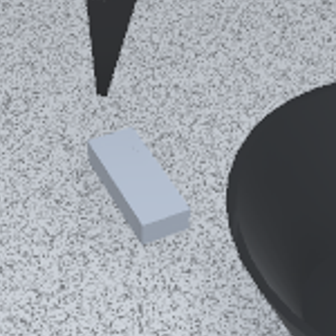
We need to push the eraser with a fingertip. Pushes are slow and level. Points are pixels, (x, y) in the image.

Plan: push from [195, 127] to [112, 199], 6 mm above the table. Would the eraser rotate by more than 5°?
Yes.
